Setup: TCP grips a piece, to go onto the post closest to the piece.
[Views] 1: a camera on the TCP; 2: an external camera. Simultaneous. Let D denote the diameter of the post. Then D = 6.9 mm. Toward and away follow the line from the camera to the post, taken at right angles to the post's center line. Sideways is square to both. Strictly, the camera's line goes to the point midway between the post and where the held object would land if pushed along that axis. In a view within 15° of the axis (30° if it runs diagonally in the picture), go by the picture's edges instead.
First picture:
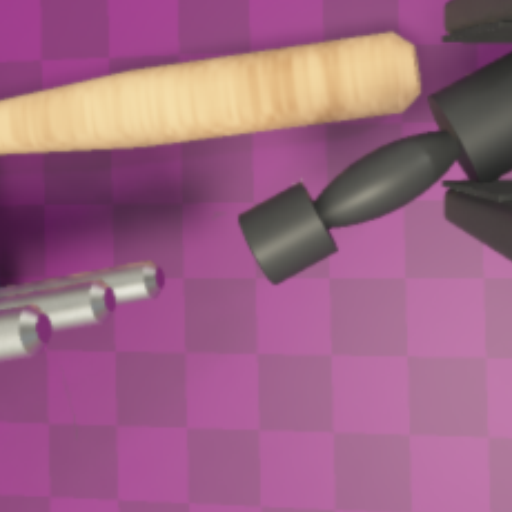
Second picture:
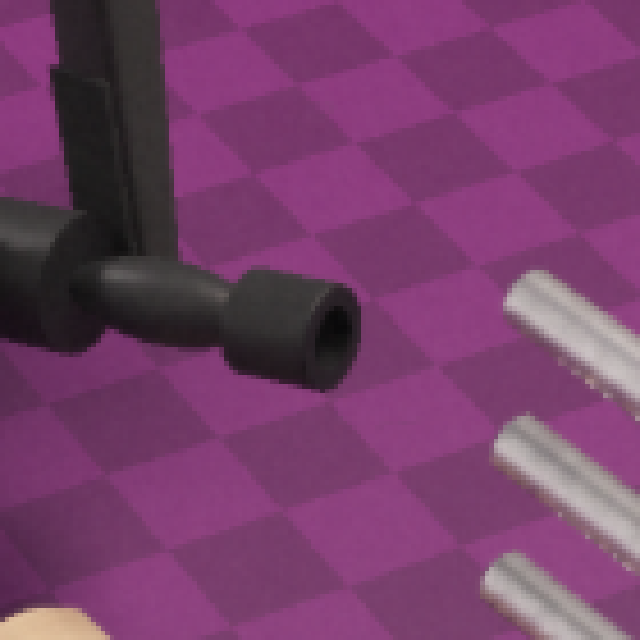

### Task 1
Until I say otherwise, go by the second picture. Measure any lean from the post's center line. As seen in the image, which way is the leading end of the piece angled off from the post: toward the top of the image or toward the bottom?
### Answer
top
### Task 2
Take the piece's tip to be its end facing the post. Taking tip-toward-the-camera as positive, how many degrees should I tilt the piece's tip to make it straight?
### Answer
3 degrees
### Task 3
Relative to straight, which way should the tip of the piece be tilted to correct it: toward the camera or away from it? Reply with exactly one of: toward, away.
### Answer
toward
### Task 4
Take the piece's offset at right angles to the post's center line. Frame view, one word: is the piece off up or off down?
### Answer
down
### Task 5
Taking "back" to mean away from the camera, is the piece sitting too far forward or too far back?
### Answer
too far forward
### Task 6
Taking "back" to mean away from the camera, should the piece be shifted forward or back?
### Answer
back
